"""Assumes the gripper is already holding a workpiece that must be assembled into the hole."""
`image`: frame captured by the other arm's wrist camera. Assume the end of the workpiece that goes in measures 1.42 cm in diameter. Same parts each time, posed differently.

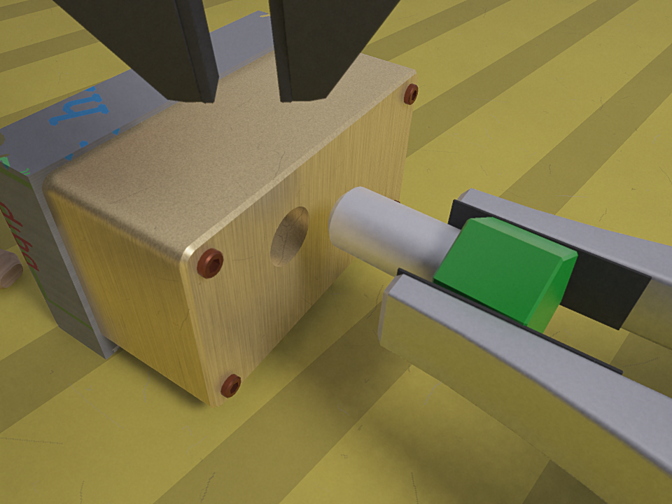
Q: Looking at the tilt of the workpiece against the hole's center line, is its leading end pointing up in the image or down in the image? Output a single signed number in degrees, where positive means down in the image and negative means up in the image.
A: -2

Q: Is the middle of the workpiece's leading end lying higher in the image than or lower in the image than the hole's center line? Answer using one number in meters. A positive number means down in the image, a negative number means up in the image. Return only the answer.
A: -0.0094
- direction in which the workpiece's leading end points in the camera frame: [-0.77, -0.41, 0.49]
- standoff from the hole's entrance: 0.0080 m

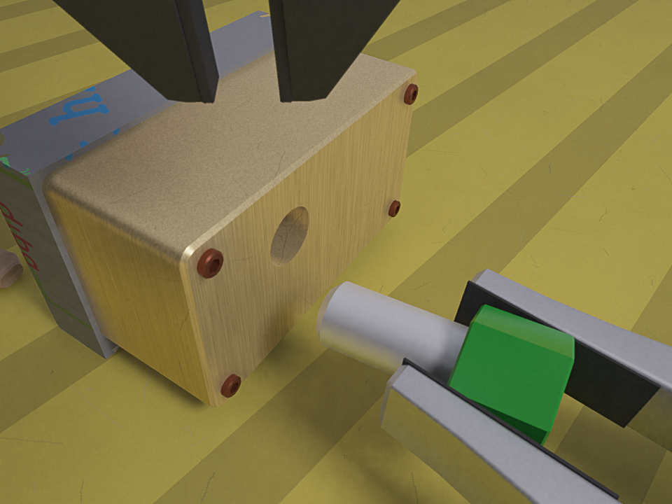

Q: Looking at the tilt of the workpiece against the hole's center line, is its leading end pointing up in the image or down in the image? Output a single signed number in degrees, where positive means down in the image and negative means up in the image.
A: +5

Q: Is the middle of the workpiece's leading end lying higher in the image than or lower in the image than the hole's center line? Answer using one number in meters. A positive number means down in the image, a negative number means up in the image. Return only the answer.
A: +0.0104
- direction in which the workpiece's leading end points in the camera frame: [-0.89, -0.32, 0.34]
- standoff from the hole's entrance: 0.0154 m

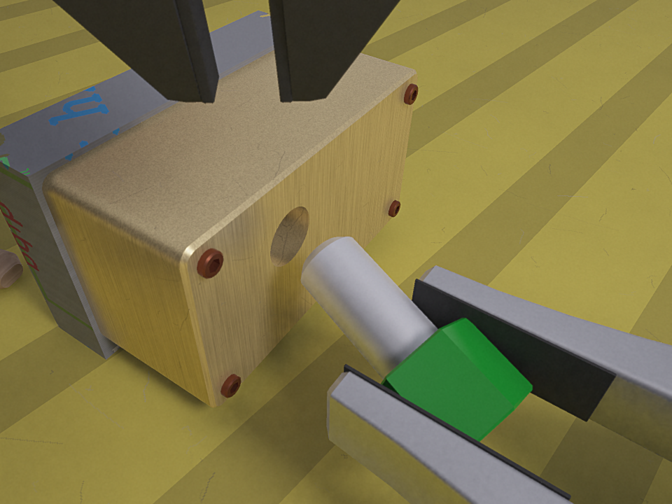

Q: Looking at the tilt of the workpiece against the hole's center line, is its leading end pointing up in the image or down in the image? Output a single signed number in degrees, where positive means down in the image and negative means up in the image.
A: -21
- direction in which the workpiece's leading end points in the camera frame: [-0.63, -0.69, 0.35]
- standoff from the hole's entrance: 0.0099 m

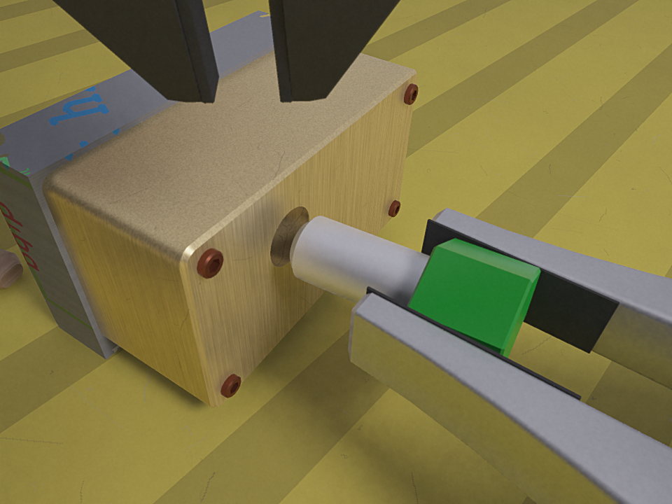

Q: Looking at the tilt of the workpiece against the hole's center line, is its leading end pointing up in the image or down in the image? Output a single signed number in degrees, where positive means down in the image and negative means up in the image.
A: +3
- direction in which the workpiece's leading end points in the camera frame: [-0.86, -0.34, 0.38]
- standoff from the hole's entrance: 0.0045 m

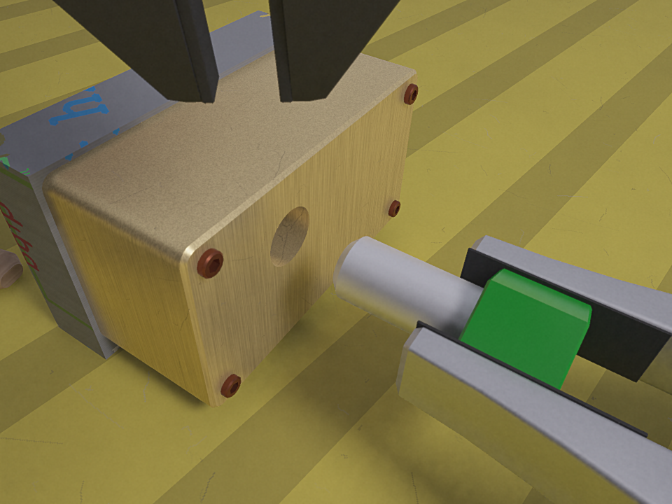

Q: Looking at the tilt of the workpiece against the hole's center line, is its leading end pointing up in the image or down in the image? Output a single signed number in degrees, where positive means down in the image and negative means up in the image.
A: 0

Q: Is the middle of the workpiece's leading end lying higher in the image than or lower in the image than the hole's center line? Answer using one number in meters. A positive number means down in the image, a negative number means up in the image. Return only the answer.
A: 0.0000
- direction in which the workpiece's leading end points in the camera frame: [-0.84, -0.40, 0.37]
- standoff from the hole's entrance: 0.0145 m

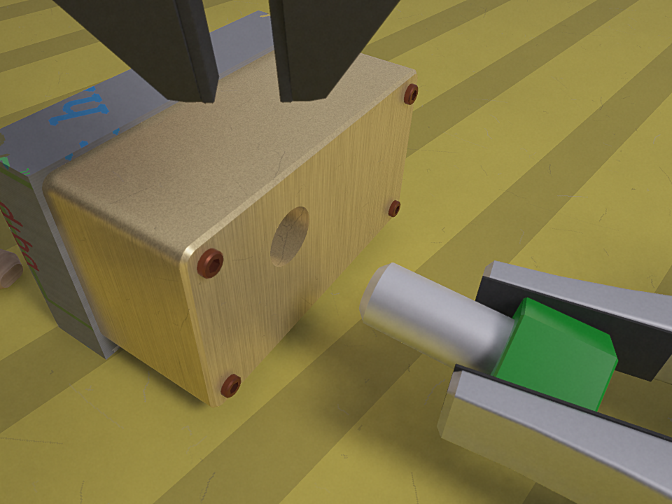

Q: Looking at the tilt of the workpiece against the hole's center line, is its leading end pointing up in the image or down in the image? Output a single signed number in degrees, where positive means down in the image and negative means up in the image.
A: 0

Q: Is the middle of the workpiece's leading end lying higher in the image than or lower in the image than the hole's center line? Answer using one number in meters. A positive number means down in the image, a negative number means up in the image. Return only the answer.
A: +0.0026
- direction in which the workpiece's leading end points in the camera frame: [-0.87, -0.42, 0.26]
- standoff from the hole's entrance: 0.0207 m

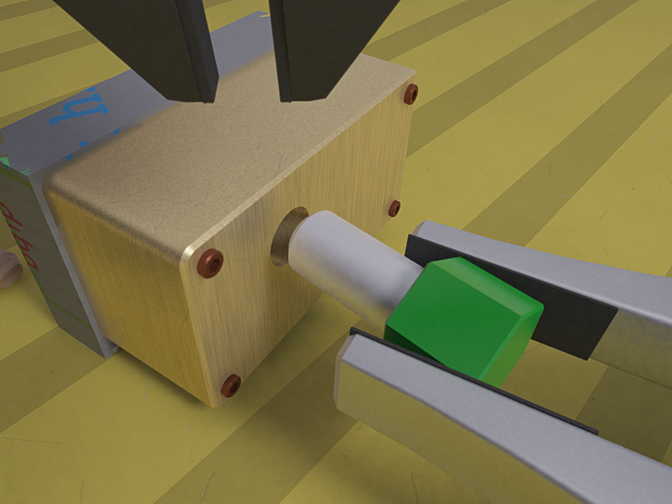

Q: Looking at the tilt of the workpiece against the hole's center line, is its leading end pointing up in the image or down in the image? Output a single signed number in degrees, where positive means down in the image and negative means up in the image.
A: -7

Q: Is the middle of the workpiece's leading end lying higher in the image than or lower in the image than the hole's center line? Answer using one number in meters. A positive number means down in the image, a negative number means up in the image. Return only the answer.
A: -0.0015
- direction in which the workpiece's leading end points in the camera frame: [-0.74, -0.48, 0.48]
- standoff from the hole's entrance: 0.0060 m
